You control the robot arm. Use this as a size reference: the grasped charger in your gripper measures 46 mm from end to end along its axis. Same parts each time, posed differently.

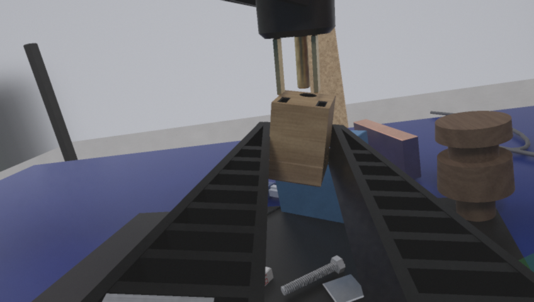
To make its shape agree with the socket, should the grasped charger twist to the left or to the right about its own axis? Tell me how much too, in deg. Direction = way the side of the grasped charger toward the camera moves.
1° left
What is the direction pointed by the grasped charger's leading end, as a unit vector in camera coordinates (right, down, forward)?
[0.09, 0.95, 0.30]
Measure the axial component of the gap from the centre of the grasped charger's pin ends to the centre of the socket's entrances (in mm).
1.4

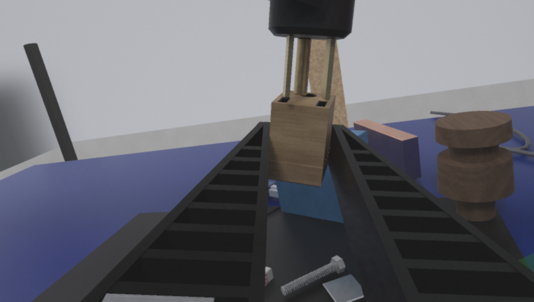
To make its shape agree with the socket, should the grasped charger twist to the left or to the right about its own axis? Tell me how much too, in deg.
19° left
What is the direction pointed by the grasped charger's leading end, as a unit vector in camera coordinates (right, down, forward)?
[-0.06, 0.97, 0.24]
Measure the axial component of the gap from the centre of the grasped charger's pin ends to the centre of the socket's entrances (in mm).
1.8

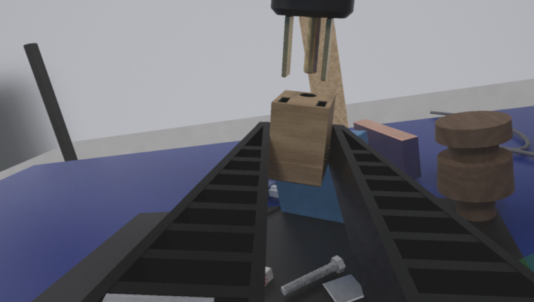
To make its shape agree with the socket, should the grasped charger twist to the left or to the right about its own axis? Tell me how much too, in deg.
0°
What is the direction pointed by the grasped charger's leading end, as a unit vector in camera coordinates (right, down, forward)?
[-0.05, 0.93, 0.35]
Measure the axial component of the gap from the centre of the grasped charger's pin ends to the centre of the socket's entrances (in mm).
8.0

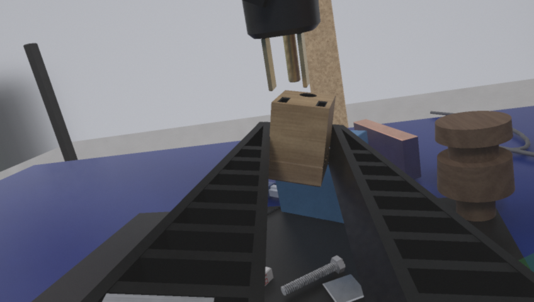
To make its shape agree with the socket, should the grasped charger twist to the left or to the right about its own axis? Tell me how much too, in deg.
1° left
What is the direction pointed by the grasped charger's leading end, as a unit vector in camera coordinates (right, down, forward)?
[0.15, 0.93, 0.35]
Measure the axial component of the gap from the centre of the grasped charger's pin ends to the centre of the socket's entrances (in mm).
1.8

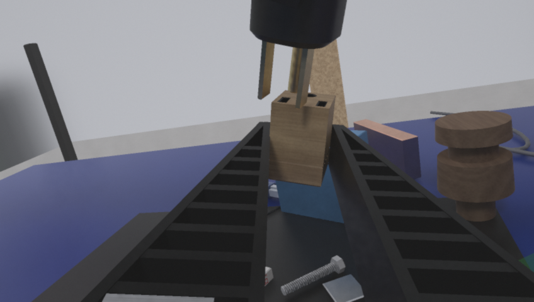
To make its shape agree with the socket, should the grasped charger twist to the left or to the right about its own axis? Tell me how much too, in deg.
9° right
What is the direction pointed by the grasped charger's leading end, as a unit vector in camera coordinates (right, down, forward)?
[-0.09, 0.87, 0.49]
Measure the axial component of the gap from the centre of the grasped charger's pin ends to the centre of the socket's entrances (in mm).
2.1
